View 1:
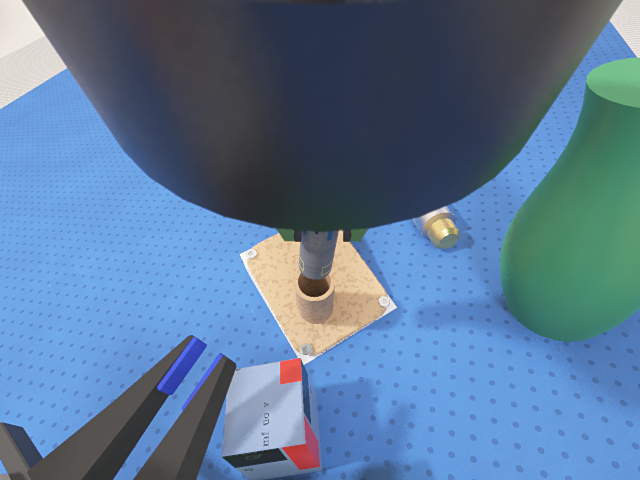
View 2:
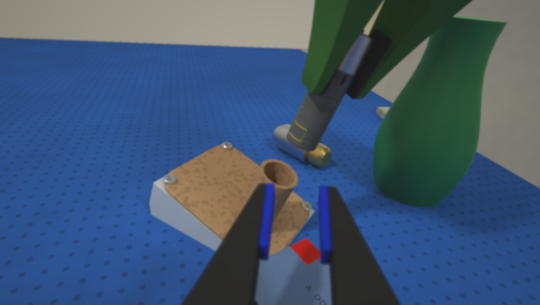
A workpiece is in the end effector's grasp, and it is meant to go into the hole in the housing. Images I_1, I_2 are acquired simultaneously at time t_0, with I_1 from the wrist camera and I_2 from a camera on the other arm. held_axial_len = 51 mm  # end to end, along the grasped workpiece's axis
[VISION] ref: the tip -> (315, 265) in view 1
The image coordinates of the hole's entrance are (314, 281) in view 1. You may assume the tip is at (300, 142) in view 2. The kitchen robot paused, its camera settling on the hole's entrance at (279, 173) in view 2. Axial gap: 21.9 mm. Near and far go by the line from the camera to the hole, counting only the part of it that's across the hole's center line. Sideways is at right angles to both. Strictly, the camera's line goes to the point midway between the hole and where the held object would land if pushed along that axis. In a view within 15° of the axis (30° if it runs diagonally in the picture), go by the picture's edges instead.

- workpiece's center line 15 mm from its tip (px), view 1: (317, 245)
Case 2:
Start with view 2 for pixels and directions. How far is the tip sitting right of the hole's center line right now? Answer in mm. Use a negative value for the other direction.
1.8
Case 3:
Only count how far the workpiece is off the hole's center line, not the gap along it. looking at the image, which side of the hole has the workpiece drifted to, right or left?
right
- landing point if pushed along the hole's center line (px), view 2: (282, 176)
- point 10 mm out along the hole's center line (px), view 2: (287, 158)
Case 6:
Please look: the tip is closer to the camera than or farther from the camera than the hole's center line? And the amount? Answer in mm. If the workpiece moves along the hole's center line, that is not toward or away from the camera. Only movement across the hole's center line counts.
0.7 mm closer
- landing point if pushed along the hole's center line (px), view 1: (316, 284)
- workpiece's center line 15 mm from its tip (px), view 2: (315, 113)
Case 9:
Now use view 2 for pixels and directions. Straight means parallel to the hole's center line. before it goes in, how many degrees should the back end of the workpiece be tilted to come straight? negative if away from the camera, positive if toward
+9°
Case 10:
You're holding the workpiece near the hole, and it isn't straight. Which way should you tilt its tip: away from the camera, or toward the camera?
away
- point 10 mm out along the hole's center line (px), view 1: (314, 273)
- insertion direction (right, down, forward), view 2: [-0.36, 0.72, 0.59]
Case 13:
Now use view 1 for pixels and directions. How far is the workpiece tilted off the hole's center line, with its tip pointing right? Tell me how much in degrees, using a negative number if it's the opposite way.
-5
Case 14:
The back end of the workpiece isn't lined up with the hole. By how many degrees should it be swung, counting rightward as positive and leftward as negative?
-5°
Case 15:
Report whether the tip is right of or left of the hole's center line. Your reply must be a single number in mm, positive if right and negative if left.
0.7
